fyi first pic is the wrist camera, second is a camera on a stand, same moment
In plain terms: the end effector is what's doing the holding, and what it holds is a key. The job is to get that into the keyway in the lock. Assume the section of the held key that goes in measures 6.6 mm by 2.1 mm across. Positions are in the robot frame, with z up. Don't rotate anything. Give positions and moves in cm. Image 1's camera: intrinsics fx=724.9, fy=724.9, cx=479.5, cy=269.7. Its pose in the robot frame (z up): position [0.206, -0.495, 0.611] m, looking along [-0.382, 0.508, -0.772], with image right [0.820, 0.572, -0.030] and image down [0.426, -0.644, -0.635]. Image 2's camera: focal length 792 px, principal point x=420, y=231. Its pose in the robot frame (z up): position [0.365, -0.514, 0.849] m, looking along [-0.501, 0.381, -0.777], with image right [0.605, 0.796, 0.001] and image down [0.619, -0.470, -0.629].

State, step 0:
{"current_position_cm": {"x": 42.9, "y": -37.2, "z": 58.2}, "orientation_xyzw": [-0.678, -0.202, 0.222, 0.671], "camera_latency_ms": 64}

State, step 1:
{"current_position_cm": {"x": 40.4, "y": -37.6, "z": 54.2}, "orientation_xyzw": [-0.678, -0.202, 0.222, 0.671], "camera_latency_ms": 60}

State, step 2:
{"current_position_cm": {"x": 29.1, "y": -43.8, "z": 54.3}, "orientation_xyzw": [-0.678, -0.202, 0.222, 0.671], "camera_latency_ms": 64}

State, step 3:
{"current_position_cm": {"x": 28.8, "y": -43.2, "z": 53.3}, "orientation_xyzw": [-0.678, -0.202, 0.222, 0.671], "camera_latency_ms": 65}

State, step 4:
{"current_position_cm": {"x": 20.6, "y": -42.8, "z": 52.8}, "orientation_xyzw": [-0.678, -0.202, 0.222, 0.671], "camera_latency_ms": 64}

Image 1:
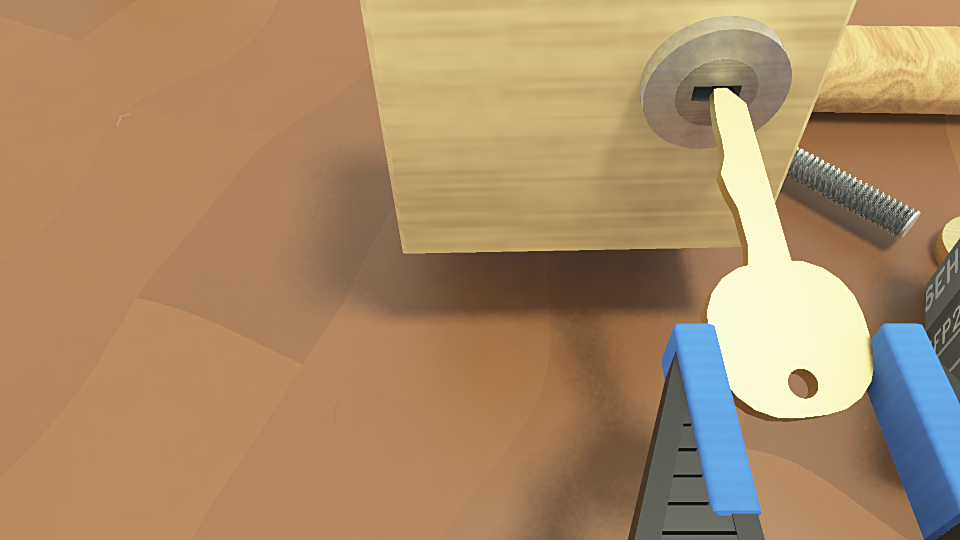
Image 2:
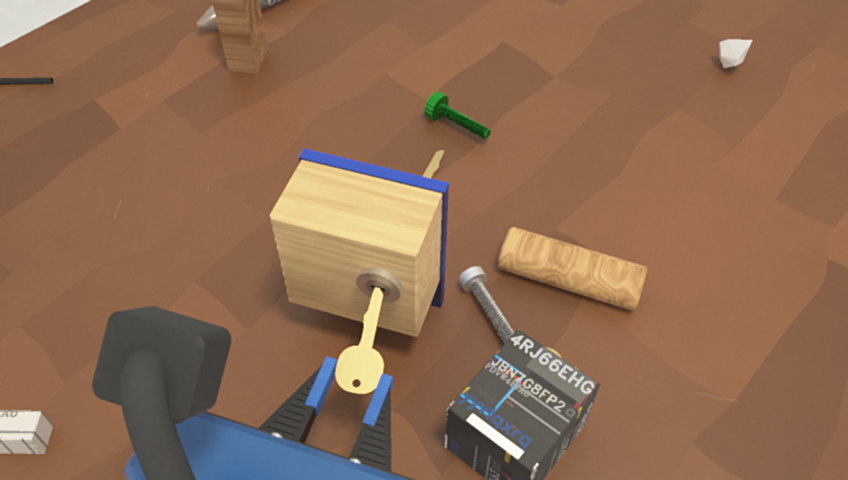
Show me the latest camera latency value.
64 ms

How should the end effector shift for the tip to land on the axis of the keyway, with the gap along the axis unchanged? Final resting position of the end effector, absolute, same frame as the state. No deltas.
{"x": 20.6, "y": -42.8, "z": 52.7}

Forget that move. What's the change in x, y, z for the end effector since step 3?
{"x": -8.2, "y": 0.4, "z": -0.5}
